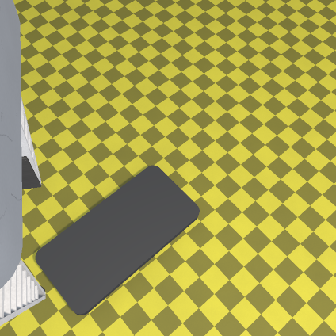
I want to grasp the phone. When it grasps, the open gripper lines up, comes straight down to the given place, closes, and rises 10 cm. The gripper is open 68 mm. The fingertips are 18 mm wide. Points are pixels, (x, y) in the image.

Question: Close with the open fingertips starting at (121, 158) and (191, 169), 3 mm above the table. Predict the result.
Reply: It slips out as the fingers close.
